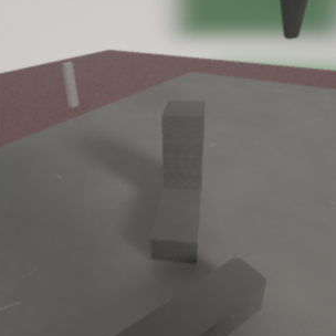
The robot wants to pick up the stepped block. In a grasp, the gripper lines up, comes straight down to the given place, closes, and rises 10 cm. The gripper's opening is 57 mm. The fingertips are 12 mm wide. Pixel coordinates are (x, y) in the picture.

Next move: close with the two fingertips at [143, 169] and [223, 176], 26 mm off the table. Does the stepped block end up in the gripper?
Yes
